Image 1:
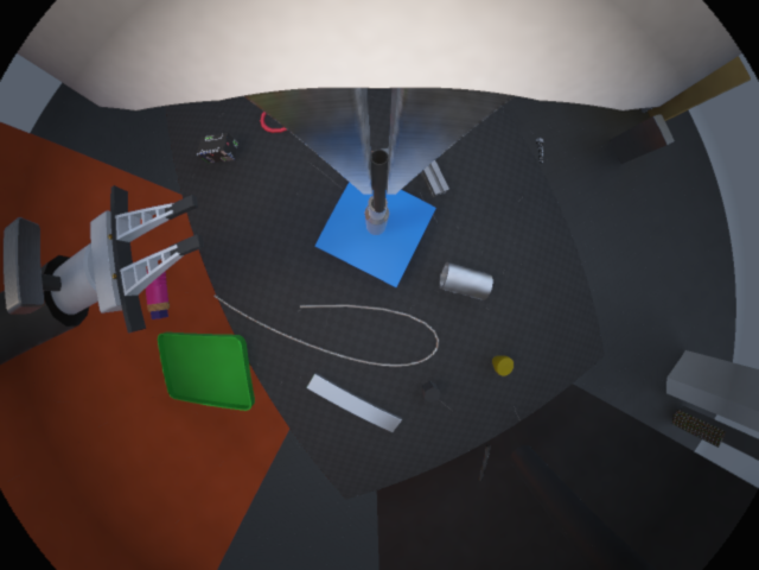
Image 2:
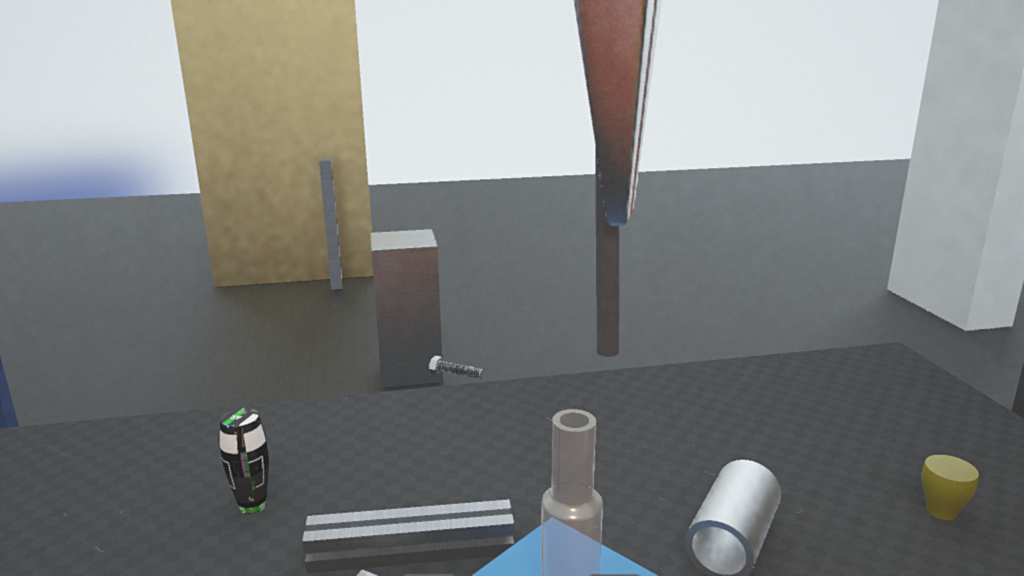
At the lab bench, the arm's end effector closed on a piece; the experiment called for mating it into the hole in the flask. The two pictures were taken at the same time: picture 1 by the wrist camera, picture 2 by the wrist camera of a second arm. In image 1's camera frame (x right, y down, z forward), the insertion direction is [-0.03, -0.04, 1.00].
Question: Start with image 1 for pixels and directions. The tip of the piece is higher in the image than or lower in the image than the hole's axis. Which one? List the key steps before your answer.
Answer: Lower end at (379, 207), hole at (377, 203)
Gap along the axis ≈ 28.2 mm
Pushed straight in, it lands at (378, 216)
Its miss has a component of 13.2 px down in the image
Scale that way ≈ 1.2 px/mm
Offset = 13.2 / 1.2 = 11.0 mm
So: lower
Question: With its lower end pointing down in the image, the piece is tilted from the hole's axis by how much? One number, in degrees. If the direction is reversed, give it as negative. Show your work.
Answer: Lower end at (379, 207)
50 mm back along its center line: (379, 180)
If it were straight, that would be at (381, 183)
The difference has a component of 3.2 px up in the image
At about 1.78 px/mm, that's 3.2 / 1.78 = 1.8 mm
Its top leans asin(1.8 / 50) = 2° that way, so its lower end points down in the image
So: 2
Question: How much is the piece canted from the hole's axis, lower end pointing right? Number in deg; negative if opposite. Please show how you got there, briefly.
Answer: Lower end at (379, 207)
50 mm back along its center line: (379, 180)
If it were straight, that would be at (381, 183)
The difference has a component of 2.5 px left
At about 1.94 px/mm, that's 2.5 / 1.94 = 1.3 mm
Its top leans asin(1.3 / 50) = 1° that way, so its lower end points right
So: 1
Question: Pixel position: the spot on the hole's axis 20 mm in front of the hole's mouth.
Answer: (378, 196)
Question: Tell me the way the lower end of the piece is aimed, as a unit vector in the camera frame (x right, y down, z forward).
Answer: [0.00, 0.00, 1.00]
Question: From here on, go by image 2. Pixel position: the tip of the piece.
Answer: (607, 351)
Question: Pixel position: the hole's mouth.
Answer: (574, 420)
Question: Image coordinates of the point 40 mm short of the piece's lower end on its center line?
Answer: (607, 241)
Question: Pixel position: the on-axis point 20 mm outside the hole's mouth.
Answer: (575, 370)
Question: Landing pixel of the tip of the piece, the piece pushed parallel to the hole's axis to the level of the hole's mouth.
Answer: (605, 423)
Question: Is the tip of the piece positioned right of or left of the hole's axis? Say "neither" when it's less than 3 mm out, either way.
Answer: right
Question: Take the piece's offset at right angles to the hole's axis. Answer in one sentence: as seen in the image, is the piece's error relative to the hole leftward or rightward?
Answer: Its error is rightward.
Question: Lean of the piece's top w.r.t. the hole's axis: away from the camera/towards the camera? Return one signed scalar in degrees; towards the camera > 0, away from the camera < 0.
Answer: 1
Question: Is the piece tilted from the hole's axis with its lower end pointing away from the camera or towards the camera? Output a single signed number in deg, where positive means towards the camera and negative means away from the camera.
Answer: -1
